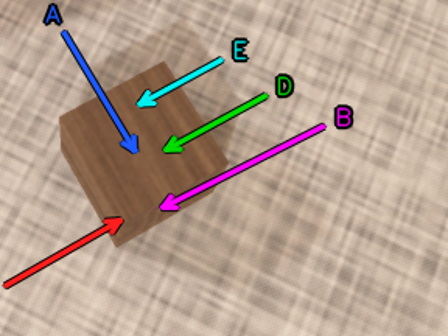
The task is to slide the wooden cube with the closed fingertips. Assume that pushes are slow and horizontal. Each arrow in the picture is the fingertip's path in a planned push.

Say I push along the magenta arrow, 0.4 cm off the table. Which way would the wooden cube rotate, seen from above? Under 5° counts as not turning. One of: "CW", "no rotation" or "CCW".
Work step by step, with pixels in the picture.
The push goes from [323, 126] to [162, 207].
In the picture, it goes mostly left.
The center of mass is at [139, 156]. Projected to the push's height, it's at [137, 167].
The push's line passes below the center of mass.
Pushing left, below the center of mass, turns it clockwise.
Answer: CW
